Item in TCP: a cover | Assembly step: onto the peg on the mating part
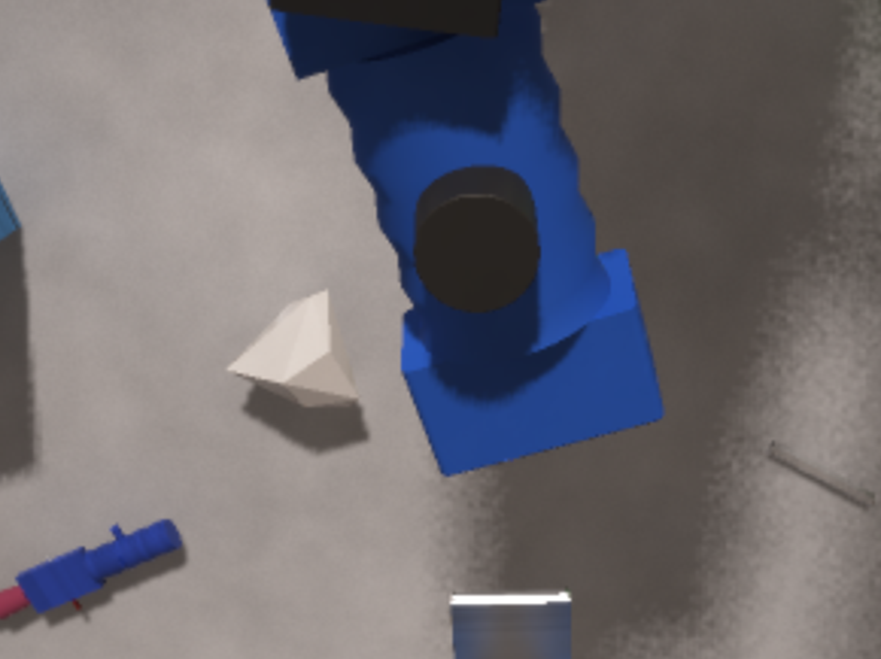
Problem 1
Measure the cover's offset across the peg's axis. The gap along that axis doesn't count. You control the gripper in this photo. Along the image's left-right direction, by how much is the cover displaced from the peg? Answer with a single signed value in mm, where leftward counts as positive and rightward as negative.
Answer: -4 mm

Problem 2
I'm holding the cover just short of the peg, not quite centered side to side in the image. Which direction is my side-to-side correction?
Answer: Leftward.

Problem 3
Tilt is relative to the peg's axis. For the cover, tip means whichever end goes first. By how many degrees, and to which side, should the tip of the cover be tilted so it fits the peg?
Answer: 15.0° to the left

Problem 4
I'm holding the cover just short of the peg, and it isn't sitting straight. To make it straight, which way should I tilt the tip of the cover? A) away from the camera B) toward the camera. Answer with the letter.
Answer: B

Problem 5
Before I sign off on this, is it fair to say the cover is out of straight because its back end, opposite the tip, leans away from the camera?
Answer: No

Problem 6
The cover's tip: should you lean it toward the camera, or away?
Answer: toward

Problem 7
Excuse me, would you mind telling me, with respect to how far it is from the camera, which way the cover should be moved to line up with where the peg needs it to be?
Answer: Nearer the camera

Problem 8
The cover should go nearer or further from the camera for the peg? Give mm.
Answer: Nearer, 6 mm.
